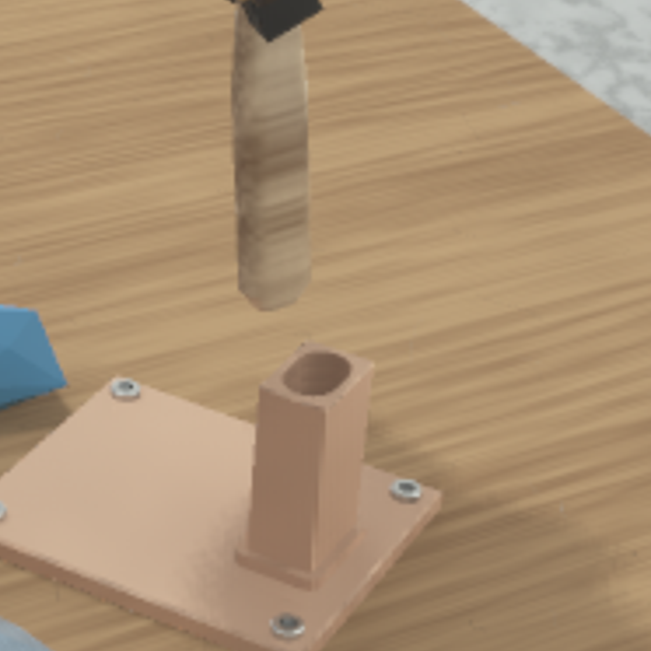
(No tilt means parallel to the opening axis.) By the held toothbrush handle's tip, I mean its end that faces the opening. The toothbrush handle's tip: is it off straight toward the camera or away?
Toward, by 3.0°.
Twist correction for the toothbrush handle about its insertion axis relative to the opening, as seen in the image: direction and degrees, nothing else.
counterclockwise 29.0°
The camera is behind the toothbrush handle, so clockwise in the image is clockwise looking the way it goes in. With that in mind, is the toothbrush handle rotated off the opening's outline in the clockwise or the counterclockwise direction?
It's rotated off in the clockwise direction.
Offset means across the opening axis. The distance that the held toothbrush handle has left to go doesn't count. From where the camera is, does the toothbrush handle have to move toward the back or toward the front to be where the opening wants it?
front
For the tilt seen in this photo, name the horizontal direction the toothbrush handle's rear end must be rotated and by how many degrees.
Right, 5.8°
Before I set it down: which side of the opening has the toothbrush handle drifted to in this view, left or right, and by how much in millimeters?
Left, 8.7 millimeters
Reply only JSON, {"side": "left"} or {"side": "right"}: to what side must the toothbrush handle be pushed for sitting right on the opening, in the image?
{"side": "right"}
